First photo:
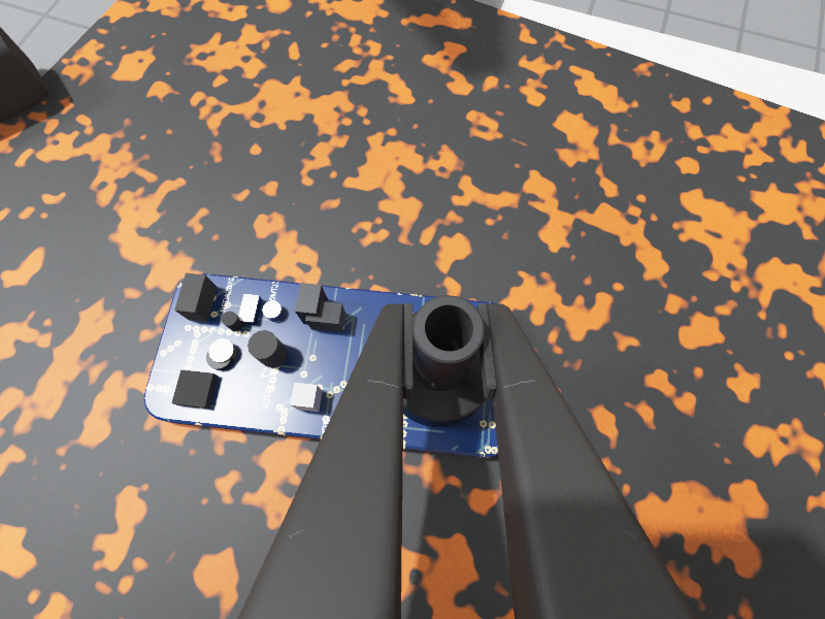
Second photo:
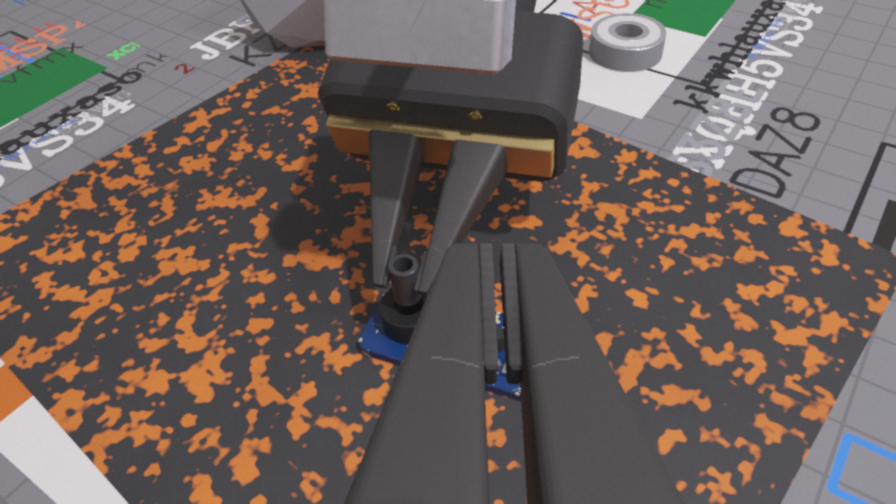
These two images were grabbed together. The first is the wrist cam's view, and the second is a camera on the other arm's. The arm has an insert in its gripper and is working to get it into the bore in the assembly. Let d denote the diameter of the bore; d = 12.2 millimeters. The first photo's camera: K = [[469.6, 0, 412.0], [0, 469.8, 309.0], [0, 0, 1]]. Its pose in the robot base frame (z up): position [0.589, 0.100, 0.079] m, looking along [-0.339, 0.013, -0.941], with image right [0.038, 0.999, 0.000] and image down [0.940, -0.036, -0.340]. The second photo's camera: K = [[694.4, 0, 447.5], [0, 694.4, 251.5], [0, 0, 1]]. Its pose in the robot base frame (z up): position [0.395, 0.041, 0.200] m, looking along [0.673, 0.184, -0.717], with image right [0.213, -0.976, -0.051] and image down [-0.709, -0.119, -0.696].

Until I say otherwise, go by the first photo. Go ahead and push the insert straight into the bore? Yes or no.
Yes. It's lined up and straight, so guide it straight in.
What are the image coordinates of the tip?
[442, 355]
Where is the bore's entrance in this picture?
[440, 361]
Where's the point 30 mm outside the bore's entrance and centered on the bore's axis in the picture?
[452, 313]
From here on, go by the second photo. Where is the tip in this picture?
[407, 295]
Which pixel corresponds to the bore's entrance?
[408, 303]
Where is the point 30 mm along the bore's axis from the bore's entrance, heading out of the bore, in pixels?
[401, 252]
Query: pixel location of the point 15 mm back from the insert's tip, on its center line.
[403, 269]
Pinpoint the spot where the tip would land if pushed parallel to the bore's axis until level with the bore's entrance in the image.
[408, 303]
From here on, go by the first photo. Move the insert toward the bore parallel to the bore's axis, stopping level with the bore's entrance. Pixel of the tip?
[440, 362]
